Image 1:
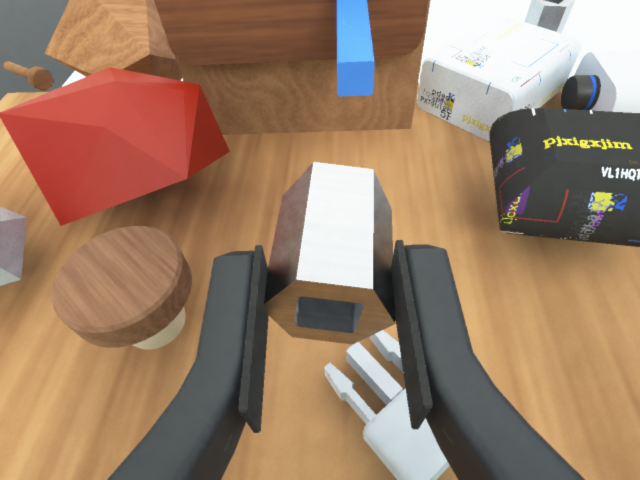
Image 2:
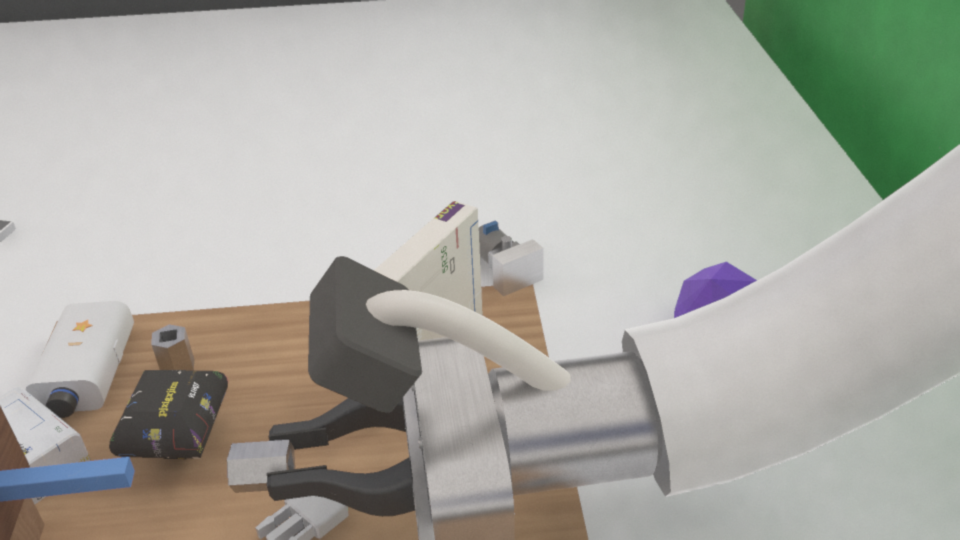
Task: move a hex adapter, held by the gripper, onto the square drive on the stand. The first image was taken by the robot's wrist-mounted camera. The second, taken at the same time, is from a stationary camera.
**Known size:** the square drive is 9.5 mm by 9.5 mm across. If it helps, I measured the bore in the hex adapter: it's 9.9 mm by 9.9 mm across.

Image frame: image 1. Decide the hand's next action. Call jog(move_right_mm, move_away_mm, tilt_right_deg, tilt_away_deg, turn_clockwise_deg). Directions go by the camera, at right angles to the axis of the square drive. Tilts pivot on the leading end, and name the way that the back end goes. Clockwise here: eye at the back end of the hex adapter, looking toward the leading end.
jog(5.0, 0.8, 4, 1, -8)
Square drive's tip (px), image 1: (355, 79)
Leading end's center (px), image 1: (337, 201)
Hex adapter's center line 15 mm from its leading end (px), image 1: (332, 263)
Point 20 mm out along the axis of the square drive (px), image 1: (358, 125)
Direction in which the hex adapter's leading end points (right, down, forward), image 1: [0.09, -0.78, 0.62]
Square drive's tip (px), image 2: (129, 472)
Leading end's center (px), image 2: (232, 468)
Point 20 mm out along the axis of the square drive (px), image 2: (176, 466)
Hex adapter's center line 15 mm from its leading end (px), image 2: (267, 465)
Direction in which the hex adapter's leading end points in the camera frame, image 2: [-1.00, 0.07, -0.01]
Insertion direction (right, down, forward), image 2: [-0.99, 0.10, -0.07]
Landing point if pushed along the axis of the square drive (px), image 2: (127, 480)
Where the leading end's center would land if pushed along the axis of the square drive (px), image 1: (336, 77)

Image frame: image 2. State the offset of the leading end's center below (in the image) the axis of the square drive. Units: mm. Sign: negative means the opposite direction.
+3
